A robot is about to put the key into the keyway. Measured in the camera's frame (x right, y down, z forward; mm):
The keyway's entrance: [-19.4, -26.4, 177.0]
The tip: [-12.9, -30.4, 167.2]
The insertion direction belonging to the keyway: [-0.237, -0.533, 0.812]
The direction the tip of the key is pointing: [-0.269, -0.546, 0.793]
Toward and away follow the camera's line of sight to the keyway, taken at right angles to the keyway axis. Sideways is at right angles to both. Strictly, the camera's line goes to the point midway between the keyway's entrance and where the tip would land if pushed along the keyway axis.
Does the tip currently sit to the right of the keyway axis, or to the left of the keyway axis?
Right

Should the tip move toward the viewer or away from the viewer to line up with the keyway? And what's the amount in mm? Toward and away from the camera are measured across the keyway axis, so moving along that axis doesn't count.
7 mm away

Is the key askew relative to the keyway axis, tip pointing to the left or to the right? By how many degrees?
1° left

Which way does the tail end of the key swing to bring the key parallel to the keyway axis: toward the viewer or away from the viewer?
Toward
